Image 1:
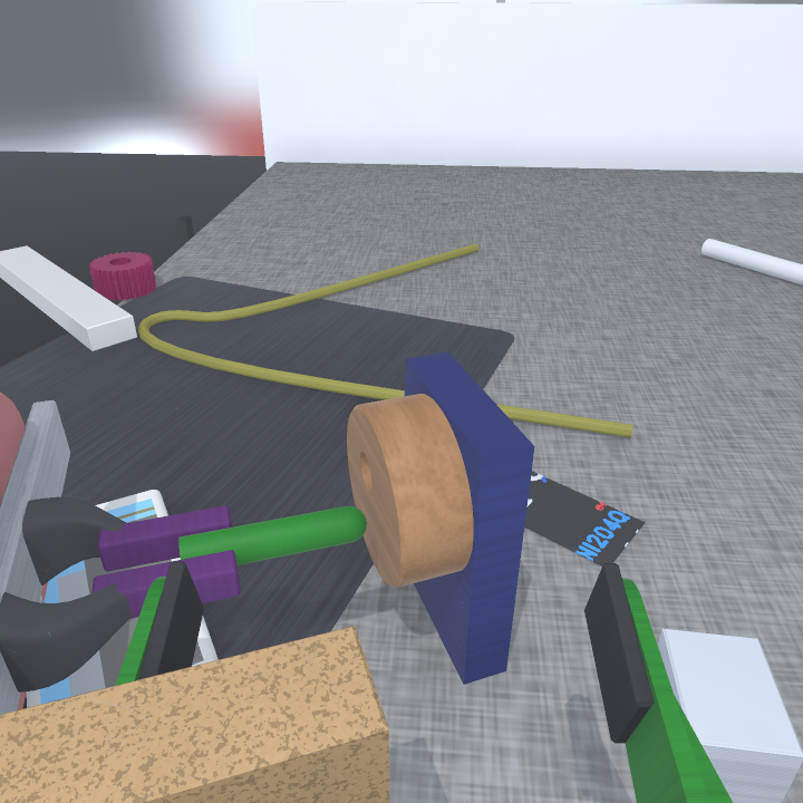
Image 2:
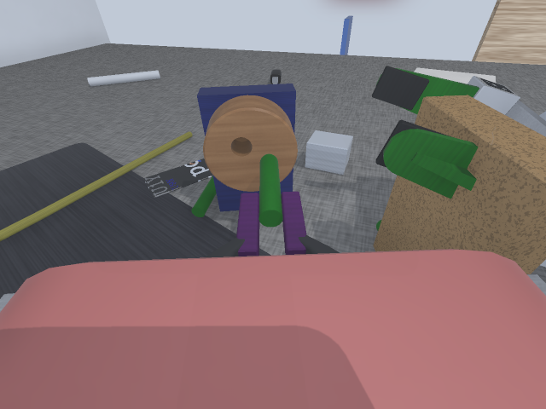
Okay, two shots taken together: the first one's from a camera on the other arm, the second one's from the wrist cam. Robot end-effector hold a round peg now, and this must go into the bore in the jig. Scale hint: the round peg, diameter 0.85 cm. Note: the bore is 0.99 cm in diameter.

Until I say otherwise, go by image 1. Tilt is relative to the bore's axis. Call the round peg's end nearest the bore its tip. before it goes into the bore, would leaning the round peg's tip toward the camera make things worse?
yes
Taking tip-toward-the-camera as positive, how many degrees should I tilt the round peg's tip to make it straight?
-2 degrees
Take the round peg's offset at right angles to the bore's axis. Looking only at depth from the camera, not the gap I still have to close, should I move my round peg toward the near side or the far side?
Toward the far side.
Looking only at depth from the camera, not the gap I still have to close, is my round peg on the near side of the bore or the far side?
It's on the near side.
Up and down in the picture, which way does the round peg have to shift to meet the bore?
Up
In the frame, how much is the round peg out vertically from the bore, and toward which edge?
11.7 mm, toward the bottom edge
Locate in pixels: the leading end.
(365, 521)
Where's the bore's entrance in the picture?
(365, 471)
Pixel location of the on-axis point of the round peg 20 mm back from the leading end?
(280, 537)
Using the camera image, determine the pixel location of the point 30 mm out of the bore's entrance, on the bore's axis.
(243, 496)
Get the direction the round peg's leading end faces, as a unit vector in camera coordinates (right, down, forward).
[0.96, -0.14, 0.25]
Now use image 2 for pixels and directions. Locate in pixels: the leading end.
(268, 158)
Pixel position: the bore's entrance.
(241, 147)
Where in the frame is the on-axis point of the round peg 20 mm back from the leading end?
(269, 183)
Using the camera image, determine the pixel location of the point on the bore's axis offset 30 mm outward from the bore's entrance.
(240, 184)
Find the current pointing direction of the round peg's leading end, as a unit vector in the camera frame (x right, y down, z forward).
[-0.03, -0.64, 0.76]
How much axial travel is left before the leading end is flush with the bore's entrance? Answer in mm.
3.9 mm
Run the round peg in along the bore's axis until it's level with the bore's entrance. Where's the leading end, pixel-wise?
(268, 154)
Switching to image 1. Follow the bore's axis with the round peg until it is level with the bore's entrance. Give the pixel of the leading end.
(381, 517)
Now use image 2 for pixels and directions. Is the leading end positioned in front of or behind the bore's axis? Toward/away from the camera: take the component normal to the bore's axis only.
behind
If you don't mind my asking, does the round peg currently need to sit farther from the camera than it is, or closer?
closer
